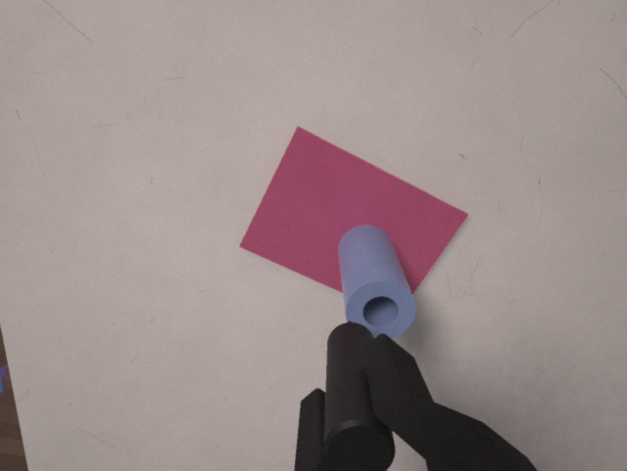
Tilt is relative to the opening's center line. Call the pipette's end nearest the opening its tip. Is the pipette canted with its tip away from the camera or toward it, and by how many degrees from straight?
Tip away from the camera, 11°
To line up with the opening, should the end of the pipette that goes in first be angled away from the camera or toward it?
toward
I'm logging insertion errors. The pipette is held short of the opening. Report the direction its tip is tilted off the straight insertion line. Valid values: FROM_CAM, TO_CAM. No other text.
FROM_CAM
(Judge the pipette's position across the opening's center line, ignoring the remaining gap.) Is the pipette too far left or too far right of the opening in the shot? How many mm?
Left, 13 mm
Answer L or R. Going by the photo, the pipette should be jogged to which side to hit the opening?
R
